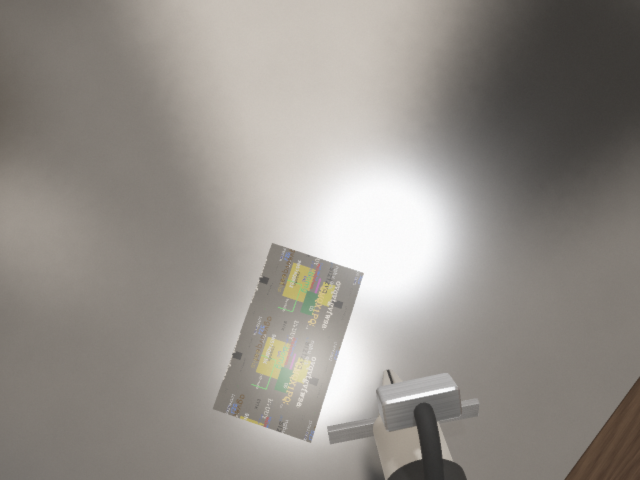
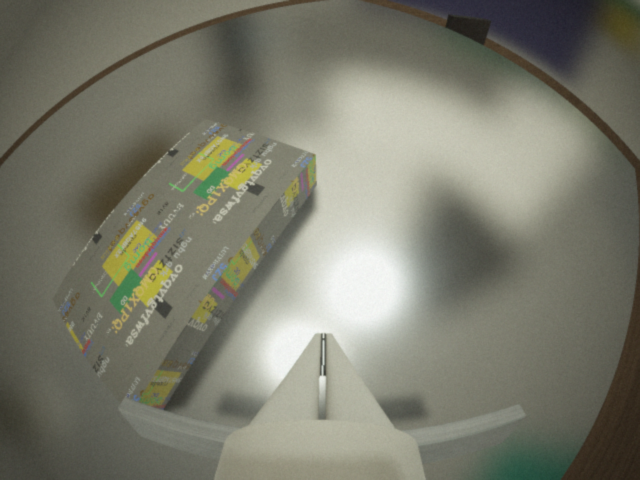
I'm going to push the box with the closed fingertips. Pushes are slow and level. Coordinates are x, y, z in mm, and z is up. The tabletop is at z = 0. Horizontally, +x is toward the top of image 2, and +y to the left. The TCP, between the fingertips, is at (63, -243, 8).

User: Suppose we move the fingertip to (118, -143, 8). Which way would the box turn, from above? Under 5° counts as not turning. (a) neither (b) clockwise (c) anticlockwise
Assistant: a
